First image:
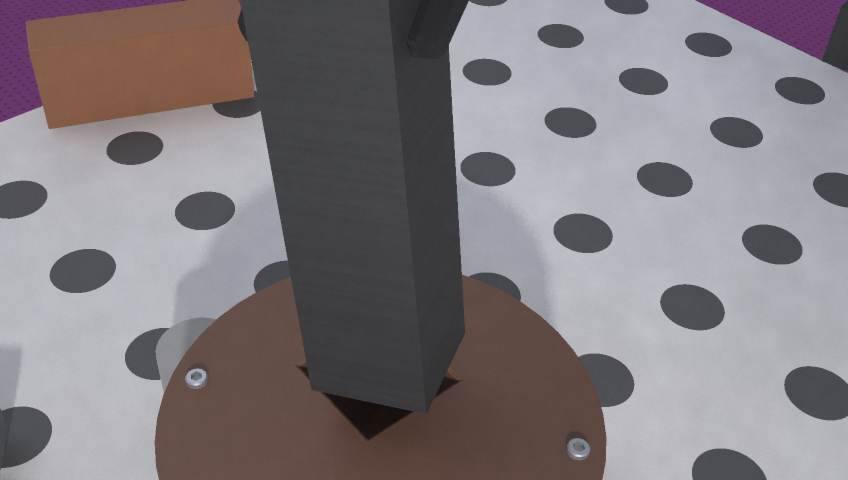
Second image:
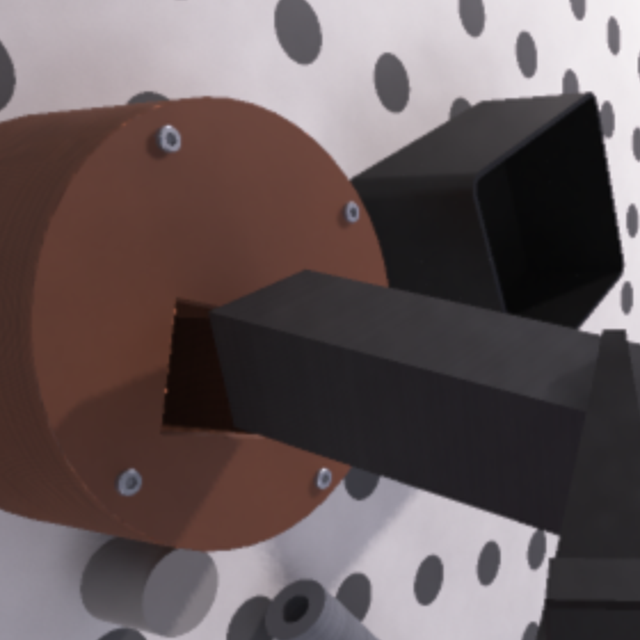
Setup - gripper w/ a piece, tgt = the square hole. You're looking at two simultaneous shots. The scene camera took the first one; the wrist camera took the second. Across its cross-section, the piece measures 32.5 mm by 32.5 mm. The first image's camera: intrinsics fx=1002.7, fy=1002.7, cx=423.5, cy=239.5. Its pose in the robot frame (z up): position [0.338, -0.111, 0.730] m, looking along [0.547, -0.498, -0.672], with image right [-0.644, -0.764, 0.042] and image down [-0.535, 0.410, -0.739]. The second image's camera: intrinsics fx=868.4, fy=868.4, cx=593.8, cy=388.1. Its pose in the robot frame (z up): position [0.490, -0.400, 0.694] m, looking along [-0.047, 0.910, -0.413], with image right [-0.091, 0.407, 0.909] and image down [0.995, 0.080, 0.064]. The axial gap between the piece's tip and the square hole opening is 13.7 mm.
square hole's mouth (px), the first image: (378, 371)
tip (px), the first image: (390, 360)
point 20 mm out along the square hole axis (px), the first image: (379, 324)
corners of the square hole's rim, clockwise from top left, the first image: (298, 364), (387, 313), (458, 379), (368, 437)
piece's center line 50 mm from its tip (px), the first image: (372, 208)
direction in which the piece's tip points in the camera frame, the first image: [0.07, 0.81, 0.58]
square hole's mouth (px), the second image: (222, 372)
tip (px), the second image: (271, 346)
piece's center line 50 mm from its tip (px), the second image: (422, 388)
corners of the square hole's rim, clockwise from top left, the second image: (178, 301), (274, 321), (262, 435), (163, 430)
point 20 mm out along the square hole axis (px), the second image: (279, 376)
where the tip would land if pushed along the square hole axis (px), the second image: (232, 344)
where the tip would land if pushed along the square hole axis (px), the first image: (389, 392)
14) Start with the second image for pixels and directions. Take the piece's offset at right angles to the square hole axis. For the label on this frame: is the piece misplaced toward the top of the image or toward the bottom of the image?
Top
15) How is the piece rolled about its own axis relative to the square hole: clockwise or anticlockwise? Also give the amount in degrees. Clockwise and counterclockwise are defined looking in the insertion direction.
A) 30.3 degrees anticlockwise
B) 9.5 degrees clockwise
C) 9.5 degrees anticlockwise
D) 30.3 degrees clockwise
A
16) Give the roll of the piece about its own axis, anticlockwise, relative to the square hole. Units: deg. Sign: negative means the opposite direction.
30.3
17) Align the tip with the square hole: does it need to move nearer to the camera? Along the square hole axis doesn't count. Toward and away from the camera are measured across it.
yes
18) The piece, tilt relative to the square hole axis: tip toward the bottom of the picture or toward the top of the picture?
up
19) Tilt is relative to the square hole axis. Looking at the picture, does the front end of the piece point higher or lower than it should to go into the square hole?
higher
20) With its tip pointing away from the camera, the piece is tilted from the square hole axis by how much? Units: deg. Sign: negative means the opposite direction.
0.1
